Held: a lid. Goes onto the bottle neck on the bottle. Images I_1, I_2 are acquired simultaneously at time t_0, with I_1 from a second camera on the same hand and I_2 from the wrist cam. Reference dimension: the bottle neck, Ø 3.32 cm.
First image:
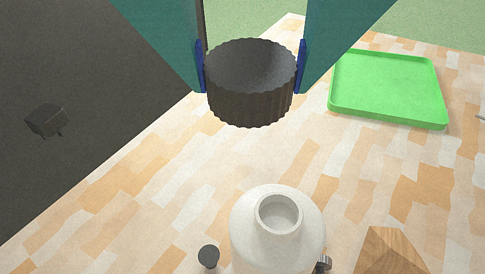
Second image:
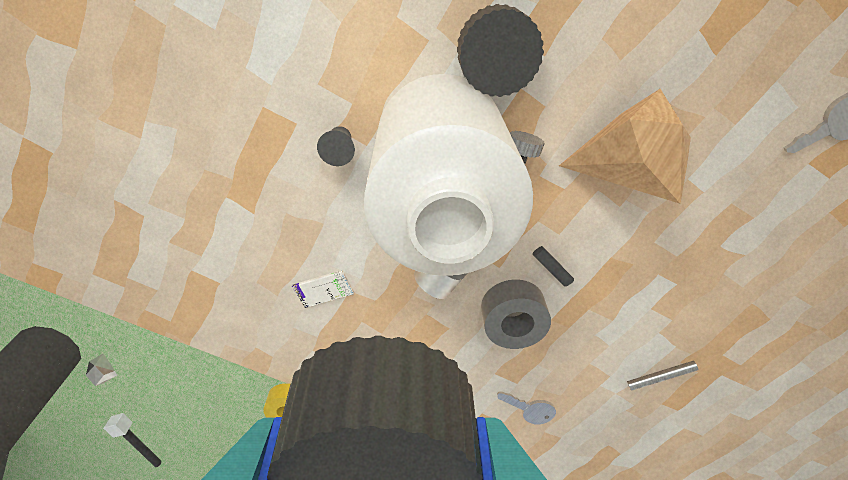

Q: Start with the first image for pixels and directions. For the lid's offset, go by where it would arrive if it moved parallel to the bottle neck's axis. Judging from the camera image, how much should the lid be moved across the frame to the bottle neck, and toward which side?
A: 21.2 mm toward the right

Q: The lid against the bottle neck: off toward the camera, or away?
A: away

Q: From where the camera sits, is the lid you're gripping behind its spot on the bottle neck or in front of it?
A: Behind

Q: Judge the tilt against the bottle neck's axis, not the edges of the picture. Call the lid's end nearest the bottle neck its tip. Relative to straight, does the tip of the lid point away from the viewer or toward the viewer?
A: away

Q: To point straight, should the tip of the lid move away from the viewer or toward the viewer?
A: toward
